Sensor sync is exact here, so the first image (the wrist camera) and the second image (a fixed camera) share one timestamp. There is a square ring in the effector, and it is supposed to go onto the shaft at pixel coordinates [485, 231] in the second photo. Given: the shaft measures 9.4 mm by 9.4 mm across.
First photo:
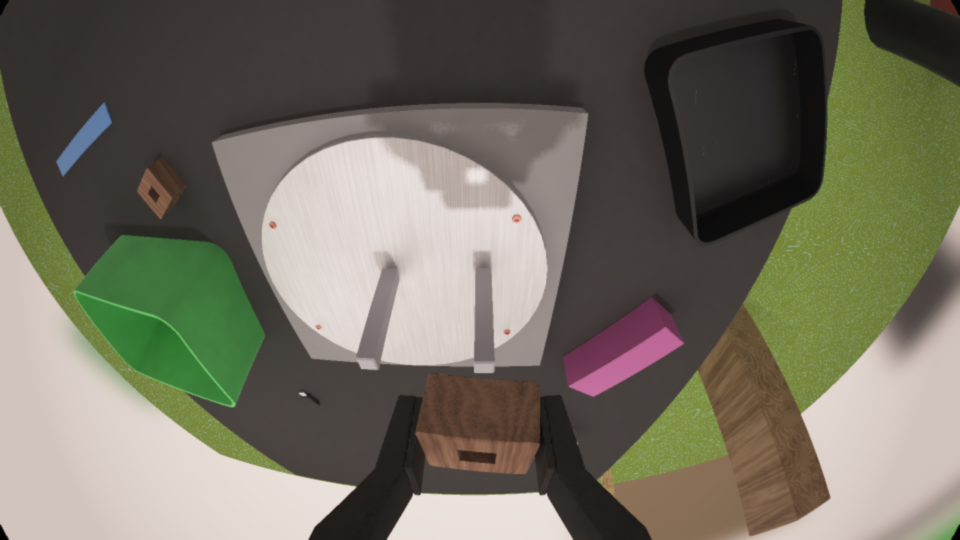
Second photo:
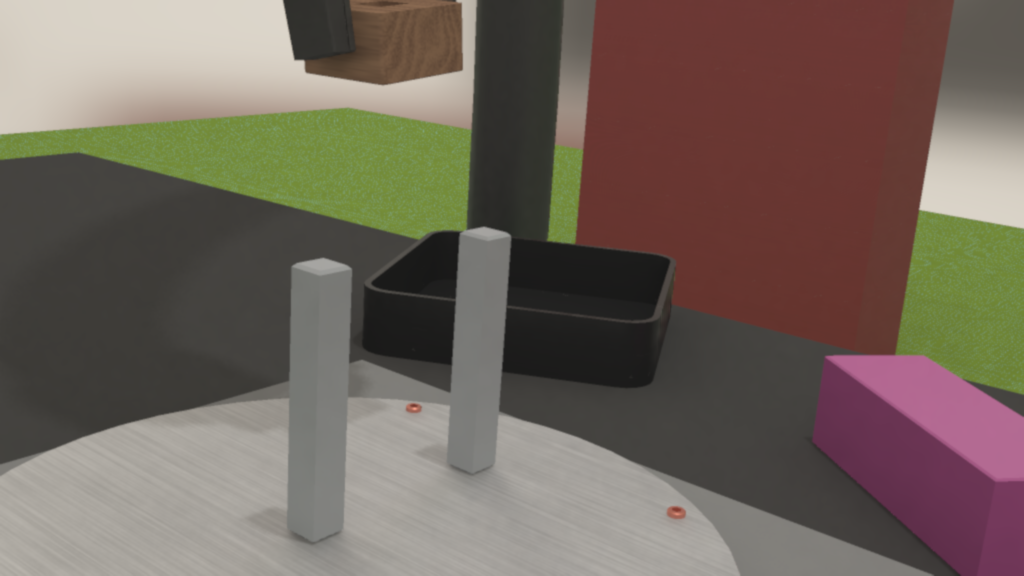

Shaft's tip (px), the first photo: [484, 368]
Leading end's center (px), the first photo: [483, 402]
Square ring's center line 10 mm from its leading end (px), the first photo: [479, 432]
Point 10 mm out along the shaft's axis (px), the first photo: [484, 387]
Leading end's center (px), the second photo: [384, 71]
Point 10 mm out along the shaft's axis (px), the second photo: [488, 193]
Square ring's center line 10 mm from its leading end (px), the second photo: [383, 33]
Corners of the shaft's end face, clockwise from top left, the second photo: [464, 230], [484, 227], [506, 232], [487, 236]
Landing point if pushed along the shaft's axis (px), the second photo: [379, 205]
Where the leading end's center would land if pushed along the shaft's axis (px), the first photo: [482, 313]
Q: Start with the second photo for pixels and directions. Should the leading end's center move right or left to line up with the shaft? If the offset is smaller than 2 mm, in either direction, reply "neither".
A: Right
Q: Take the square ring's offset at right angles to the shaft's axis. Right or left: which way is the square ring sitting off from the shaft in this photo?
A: left
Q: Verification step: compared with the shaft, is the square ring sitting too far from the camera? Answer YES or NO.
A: YES
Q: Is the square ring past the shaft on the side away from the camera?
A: Yes
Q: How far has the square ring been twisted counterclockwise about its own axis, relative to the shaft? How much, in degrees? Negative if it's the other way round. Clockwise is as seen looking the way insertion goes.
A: 0
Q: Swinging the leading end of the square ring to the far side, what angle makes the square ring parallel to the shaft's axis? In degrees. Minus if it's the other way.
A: -4
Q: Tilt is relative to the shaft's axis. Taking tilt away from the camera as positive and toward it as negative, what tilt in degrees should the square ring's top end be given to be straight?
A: +4°
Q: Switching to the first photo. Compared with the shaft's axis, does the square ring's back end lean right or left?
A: Left
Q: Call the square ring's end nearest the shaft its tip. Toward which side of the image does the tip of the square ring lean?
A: Right
